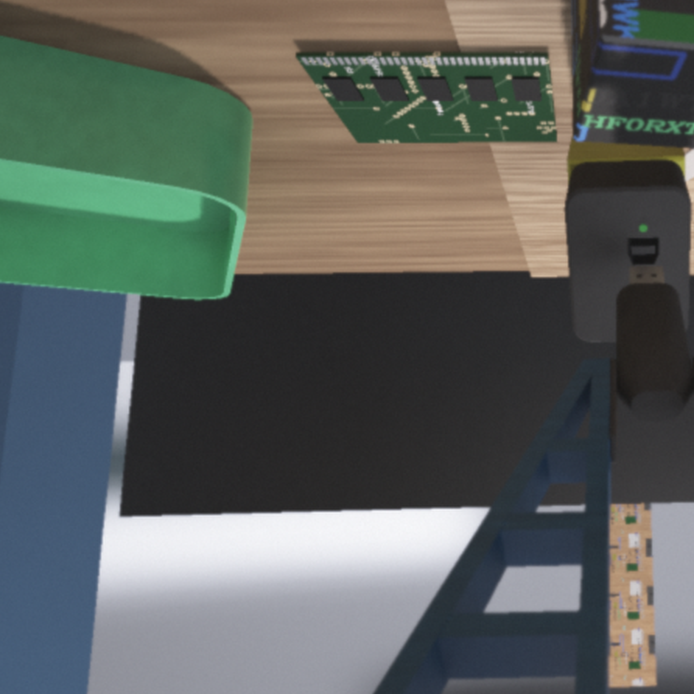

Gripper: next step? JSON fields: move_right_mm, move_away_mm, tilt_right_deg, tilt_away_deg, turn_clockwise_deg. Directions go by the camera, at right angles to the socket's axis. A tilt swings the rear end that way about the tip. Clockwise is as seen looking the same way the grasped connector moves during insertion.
{"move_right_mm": 0.0, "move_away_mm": 0.0, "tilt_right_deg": 0, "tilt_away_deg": 0, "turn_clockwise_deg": 0}
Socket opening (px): (643, 251)
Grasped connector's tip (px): (645, 279)
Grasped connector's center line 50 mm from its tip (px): (656, 397)
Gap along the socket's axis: 17.5 mm
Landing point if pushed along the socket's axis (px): (643, 251)
